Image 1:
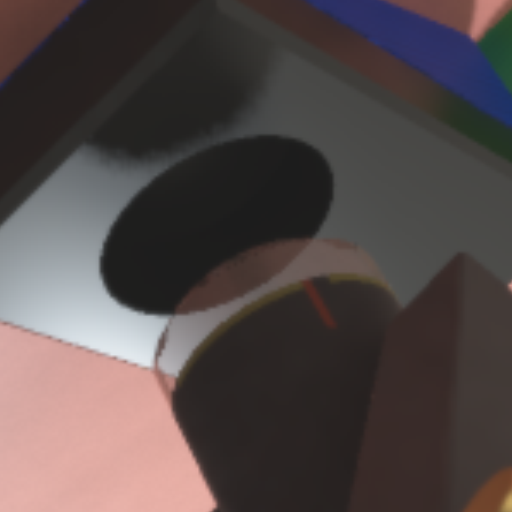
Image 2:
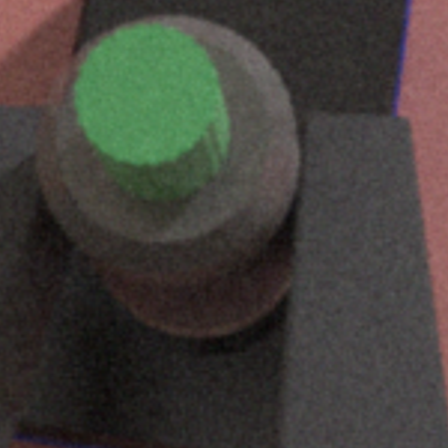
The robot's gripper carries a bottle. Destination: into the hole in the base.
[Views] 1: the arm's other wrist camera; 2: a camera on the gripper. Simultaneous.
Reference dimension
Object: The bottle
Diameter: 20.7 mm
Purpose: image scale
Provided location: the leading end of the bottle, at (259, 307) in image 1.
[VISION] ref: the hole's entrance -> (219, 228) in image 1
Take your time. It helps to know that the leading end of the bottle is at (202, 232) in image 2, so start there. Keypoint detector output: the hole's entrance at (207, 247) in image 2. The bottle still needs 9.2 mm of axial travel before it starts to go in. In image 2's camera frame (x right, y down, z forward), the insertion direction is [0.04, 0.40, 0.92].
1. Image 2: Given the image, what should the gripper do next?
It's lined up and straight, so guide it straight in.
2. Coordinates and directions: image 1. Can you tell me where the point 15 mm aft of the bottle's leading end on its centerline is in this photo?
(334, 445)
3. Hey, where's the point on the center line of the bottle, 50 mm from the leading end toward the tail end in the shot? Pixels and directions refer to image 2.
(149, 100)
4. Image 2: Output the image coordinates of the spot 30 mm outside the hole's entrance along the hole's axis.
(180, 184)
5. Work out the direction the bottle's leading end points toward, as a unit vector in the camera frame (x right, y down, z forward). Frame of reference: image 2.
[0.04, 0.40, 0.92]
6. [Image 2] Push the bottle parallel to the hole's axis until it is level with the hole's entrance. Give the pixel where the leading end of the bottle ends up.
(210, 250)
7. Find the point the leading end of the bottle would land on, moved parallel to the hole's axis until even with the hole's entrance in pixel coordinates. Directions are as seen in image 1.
(216, 230)
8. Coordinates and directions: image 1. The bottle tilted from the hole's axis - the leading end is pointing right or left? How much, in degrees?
0 deg
